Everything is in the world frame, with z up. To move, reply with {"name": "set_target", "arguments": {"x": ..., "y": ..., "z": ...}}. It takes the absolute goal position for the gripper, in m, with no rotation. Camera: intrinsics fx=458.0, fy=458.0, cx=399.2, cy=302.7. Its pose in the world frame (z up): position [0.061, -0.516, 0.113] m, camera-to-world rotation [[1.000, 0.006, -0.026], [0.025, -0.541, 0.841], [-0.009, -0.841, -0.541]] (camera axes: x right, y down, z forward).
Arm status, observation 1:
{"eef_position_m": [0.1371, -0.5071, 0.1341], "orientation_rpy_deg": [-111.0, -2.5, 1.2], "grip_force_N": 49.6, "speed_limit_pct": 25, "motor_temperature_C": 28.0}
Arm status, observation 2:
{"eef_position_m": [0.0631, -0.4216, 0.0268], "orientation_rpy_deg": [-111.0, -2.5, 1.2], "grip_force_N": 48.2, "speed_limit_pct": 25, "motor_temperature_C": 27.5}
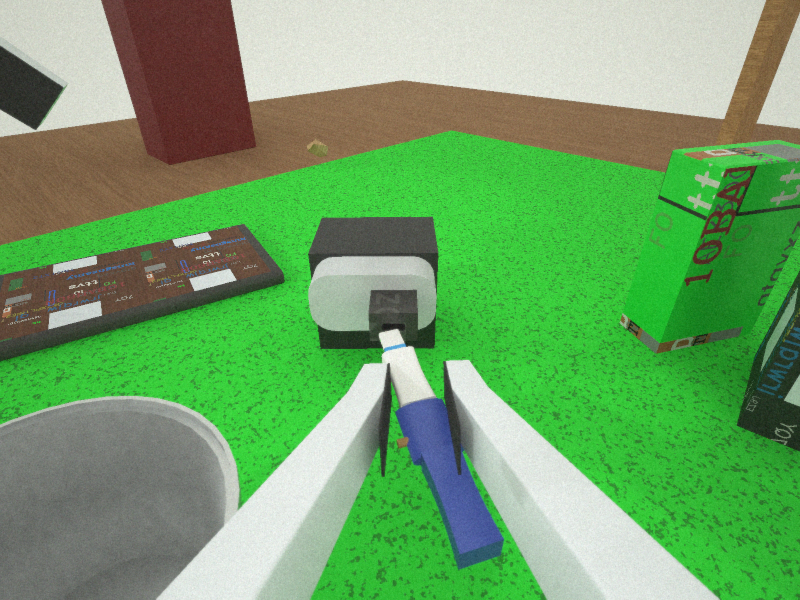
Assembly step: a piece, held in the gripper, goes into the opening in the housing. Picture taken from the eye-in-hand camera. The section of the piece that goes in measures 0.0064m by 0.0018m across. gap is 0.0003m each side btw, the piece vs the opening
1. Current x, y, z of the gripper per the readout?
[0.0631, -0.4216, 0.0268]
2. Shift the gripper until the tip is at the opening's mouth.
{"name": "set_target", "arguments": {"x": 0.0645, "y": -0.4192, "z": 0.0273}}
